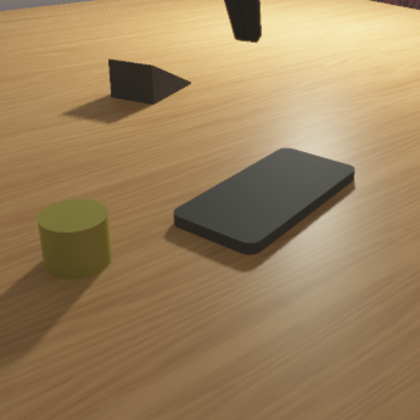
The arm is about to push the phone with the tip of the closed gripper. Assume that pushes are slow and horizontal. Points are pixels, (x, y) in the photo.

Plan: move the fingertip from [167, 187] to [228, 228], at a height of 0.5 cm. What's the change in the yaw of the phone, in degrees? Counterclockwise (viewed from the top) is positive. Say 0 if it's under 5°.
28
